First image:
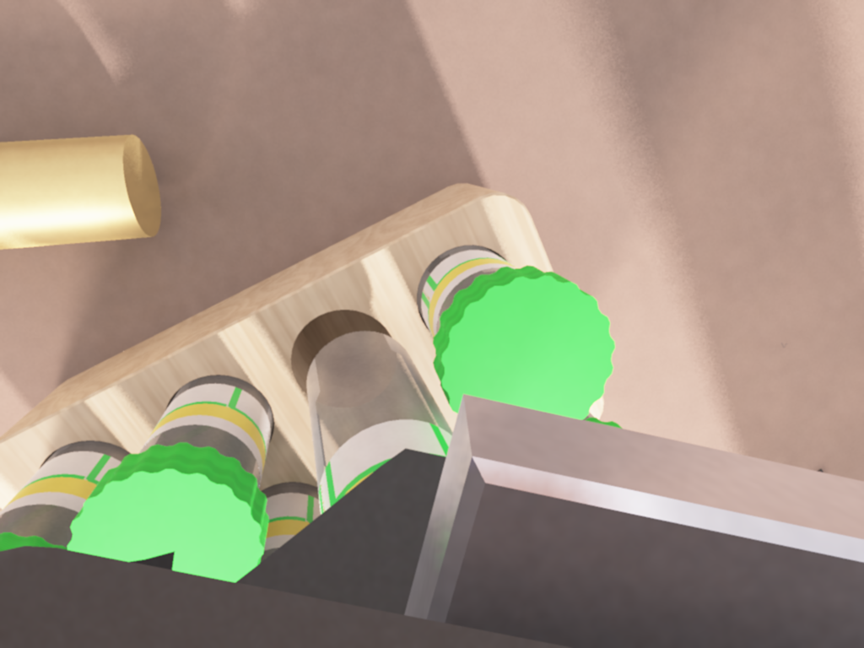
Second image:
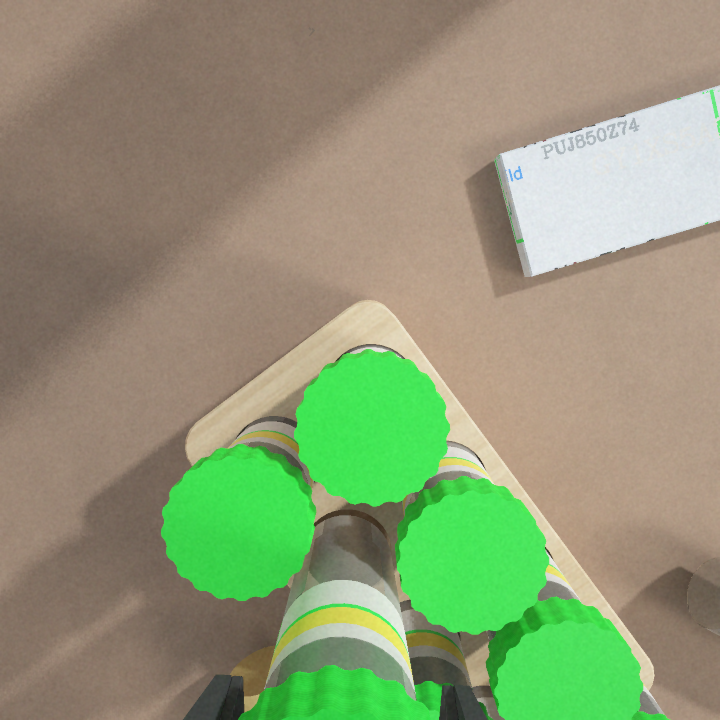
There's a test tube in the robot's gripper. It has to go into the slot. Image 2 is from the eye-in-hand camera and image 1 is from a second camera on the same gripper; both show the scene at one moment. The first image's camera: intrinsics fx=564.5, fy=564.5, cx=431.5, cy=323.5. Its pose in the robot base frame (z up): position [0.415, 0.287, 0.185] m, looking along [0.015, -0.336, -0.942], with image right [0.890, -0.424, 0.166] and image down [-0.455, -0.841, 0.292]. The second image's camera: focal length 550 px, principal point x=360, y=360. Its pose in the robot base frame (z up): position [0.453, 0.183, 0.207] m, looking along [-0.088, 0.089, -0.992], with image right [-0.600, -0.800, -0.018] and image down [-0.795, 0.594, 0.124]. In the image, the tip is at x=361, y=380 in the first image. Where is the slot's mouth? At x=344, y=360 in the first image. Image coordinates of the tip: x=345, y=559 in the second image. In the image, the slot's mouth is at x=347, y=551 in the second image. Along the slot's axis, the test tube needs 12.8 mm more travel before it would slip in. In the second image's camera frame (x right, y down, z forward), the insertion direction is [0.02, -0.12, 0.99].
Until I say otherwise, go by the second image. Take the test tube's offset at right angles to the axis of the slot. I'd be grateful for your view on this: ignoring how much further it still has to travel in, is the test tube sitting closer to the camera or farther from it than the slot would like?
closer

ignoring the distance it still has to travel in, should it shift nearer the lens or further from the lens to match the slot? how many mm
further from the lens, 4 mm

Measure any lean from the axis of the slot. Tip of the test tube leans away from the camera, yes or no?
Yes

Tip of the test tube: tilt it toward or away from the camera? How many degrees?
Toward, 6°

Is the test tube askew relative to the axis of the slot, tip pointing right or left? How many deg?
1° left
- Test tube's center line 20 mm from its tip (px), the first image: x=374, y=419
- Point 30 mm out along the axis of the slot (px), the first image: x=347, y=408
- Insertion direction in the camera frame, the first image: [-0.17, -0.29, 0.94]
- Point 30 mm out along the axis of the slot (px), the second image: x=342, y=605
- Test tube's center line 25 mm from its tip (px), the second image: x=344, y=599
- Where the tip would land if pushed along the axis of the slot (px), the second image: x=347, y=539
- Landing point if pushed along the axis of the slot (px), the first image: x=359, y=361

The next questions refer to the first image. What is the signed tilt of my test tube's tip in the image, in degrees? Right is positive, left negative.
-5°

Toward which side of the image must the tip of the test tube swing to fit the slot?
Right
